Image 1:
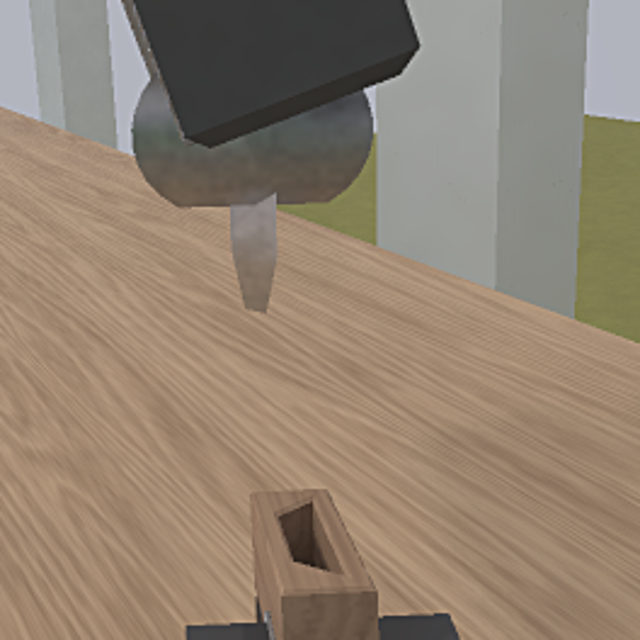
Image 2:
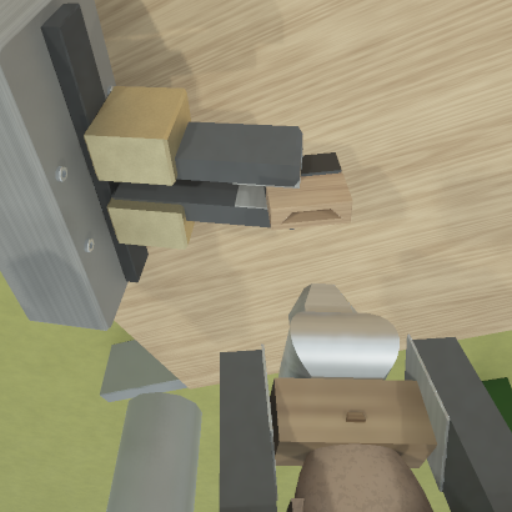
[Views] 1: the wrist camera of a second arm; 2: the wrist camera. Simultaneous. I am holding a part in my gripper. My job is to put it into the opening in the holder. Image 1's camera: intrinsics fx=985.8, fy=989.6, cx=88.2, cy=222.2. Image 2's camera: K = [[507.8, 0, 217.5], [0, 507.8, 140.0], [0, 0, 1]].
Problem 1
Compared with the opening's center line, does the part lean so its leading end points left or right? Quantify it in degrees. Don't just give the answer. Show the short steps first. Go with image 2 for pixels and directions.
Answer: Leading end at (321, 286)
30 mm back along its center line: (343, 407)
If it were straight, that would be at (351, 406)
The difference has a component of 7.6 px left
At about 4.76 px/mm, that's 7.6 / 4.76 = 1.6 mm
Its tail end leans asin(1.6 / 30) = 3° that way, so its leading end points right
=> 3 deg right
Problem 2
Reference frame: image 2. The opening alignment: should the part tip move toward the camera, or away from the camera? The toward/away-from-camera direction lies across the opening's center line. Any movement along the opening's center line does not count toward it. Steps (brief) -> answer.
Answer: Image 2: leading end at (321, 286), opening at (311, 216)
Image 1: leading end at (255, 301), opening at (306, 534)
Let g be the gap along the axis, d the offset away from image 2's camera, and s the offset to the right in image 2
s ≈ -1.9 mm
In image 2 it looks 17.7 mm out along the axis: 0.75 g + 0.66 d + 0.01 s = 17.7
In image 1 it looks -4.4 mm across the axis (right is positive): 0.94 d - 0.34 s = -4.4
Solving: g = 28.3 mm, d = -5.4 mm
=> Away
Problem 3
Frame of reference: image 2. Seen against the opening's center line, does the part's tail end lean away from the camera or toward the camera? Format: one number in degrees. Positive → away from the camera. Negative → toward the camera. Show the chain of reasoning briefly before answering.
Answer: If it were straight, the part would be seen about 56° from end-on
It's seen about 56° from end-on
Its tail end leans 56 - 56 = 0°
=> 0
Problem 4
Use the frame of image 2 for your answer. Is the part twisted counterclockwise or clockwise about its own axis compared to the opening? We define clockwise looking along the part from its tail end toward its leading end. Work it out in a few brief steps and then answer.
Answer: Across its leading end, its midline runs from (305, 285) to (338, 286)
Matched to the opening, that would run from (305, 287) to (338, 285)
So it's rolled about 7° clockwise
=> Clockwise
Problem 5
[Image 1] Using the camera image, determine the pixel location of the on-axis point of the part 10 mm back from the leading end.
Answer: (252, 210)
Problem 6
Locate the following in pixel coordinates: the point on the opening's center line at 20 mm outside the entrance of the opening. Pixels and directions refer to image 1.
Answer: (299, 364)
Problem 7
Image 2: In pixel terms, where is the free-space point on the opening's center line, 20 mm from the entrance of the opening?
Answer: (325, 270)
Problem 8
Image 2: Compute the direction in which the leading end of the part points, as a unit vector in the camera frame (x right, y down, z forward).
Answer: [0.00, -0.64, 0.77]
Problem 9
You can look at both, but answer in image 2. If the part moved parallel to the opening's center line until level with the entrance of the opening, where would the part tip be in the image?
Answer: (302, 206)
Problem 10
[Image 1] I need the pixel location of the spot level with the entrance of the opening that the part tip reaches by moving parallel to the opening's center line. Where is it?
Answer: (267, 547)
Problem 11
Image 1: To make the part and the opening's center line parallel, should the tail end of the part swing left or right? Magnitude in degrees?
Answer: 1 deg left
